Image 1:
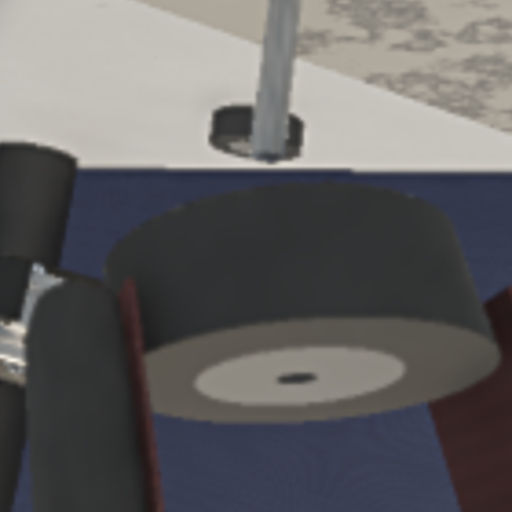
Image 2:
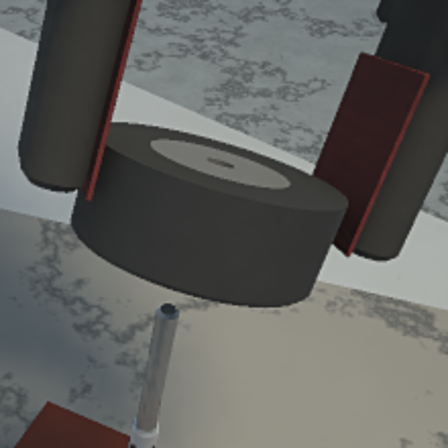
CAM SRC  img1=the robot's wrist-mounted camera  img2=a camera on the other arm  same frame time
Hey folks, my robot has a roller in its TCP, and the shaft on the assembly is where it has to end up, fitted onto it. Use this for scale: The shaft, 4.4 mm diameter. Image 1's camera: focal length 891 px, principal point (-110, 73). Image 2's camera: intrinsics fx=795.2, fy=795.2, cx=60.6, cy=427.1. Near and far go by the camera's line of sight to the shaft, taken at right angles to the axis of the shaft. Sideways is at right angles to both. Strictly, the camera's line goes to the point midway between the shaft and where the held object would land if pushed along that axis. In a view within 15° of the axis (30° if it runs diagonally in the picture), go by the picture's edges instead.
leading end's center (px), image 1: (268, 255)
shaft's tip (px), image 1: (265, 160)
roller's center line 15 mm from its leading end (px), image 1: (295, 371)
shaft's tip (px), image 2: (168, 309)
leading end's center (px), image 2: (189, 254)
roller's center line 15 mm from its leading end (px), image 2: (218, 168)
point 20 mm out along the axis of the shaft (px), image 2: (186, 218)
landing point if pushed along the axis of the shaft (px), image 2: (178, 309)
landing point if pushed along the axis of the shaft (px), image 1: (279, 163)
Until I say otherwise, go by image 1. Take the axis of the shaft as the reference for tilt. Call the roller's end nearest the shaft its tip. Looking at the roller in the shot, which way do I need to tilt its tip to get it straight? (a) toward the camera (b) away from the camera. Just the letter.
a
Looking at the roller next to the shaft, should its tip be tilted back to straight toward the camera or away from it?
Its tip should be tilted back toward the camera.
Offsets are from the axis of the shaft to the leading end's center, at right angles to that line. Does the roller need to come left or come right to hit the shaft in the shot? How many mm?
Left, 1.7 mm
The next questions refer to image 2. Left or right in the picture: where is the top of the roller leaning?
Right
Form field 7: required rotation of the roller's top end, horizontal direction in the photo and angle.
Left, 6.8°
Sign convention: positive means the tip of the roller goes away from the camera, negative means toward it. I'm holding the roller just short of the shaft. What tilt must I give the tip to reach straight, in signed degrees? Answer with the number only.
21.1
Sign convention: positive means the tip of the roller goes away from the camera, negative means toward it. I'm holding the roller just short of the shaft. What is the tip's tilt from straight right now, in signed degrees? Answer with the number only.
-21.1
